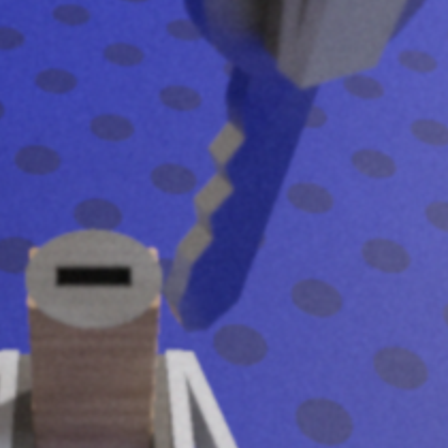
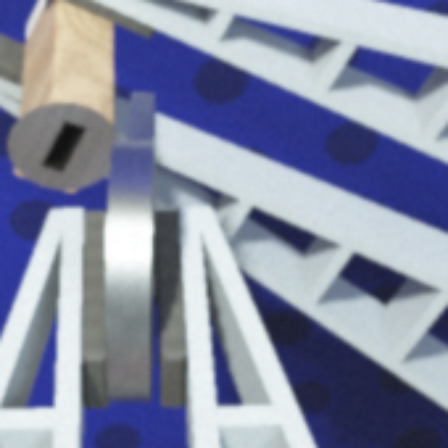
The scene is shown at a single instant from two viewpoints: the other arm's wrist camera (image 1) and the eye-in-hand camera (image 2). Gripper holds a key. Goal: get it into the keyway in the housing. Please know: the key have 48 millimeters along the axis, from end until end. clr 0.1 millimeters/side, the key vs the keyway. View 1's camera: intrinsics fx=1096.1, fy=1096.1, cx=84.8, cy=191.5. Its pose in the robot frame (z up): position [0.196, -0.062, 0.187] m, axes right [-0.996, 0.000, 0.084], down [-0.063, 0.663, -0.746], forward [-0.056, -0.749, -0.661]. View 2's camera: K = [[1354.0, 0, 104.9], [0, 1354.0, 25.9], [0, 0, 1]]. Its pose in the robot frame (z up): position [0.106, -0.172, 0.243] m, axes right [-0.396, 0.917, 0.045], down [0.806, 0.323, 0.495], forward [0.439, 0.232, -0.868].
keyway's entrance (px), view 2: (63, 146)
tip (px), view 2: (143, 112)
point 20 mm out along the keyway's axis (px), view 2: (59, 266)
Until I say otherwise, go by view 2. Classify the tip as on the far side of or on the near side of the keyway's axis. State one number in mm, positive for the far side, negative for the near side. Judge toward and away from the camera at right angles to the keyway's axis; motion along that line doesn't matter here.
-5.5
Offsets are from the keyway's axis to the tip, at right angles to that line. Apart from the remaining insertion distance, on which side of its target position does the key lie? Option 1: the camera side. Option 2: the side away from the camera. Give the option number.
1
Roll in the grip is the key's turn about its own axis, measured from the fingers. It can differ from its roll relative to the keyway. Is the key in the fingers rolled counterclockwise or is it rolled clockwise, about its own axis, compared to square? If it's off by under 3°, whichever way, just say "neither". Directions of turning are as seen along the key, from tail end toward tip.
neither
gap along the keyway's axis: 0.5 mm
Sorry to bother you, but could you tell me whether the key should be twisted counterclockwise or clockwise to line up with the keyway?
Clockwise
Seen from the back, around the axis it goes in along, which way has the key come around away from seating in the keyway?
Counterclockwise
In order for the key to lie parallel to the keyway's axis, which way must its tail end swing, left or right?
right
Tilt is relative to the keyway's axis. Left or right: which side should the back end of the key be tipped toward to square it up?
Right
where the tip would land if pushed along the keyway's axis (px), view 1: (189, 326)
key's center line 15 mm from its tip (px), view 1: (237, 185)
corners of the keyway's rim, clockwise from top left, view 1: (55, 266), (131, 266), (132, 287), (54, 287)
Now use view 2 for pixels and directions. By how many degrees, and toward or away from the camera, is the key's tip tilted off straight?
15 degrees, away from the camera.
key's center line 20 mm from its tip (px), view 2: (138, 186)
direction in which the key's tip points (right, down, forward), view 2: [0.05, -0.32, 0.95]
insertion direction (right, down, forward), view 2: [0.00, -0.56, 0.83]
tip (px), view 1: (189, 322)
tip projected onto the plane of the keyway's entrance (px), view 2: (143, 109)
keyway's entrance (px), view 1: (93, 276)
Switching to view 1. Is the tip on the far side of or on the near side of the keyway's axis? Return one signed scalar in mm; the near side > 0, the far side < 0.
5.7
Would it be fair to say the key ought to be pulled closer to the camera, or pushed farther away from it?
pushed
